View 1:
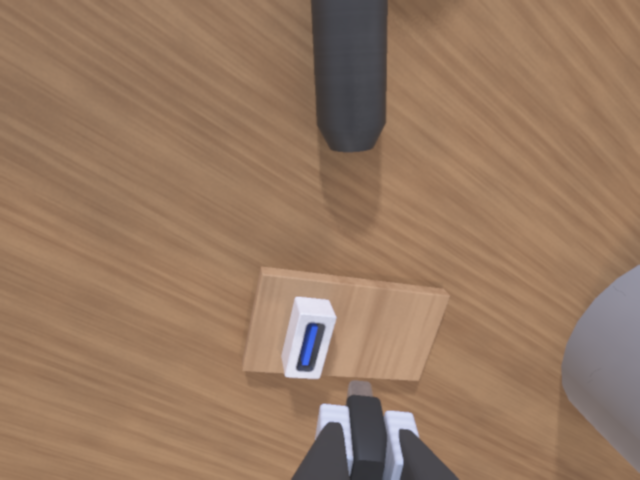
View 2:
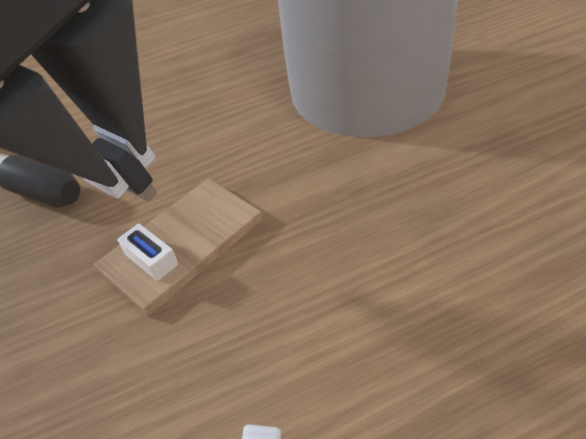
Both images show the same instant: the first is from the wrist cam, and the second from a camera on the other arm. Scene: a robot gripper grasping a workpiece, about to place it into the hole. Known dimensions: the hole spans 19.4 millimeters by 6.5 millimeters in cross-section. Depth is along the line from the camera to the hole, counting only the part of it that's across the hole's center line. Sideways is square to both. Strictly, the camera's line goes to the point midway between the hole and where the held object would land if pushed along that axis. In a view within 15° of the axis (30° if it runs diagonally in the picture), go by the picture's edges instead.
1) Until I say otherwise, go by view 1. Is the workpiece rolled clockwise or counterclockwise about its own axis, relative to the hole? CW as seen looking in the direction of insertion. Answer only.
Counterclockwise
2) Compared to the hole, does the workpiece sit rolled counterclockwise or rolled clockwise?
Counterclockwise
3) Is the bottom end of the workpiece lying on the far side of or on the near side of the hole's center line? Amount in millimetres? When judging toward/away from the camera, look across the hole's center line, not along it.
3.4 mm to the far side
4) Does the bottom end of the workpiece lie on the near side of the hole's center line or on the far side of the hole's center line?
Far side
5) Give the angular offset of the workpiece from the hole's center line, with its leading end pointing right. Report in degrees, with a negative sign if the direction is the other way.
10.2
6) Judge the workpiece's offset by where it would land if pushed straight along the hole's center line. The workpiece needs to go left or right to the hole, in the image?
Left
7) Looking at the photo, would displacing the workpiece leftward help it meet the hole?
Yes
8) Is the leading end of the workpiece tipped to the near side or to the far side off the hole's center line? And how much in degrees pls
6.1 degrees to the far side
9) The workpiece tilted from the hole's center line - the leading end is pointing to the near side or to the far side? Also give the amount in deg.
6.1 degrees to the far side
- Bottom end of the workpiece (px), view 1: (355, 408)
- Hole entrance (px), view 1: (310, 347)
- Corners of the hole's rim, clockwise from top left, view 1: (307, 321), (326, 323), (313, 372), (294, 371)
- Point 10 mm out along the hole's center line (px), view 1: (316, 367)
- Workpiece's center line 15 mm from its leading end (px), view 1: (360, 451)
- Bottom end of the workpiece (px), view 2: (138, 189)
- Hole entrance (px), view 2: (144, 243)
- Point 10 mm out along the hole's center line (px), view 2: (137, 229)
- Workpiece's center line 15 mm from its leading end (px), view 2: (120, 167)
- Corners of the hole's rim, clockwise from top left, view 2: (125, 238), (137, 229), (163, 249), (151, 259)
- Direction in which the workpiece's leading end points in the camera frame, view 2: [0.24, 0.54, 0.81]
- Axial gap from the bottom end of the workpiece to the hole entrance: 27.7 mm
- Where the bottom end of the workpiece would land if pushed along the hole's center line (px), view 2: (157, 232)
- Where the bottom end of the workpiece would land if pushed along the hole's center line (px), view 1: (333, 348)
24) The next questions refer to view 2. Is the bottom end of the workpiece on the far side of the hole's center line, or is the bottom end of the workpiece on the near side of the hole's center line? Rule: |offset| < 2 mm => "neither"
Far side
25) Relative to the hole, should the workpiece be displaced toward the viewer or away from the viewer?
Toward the viewer
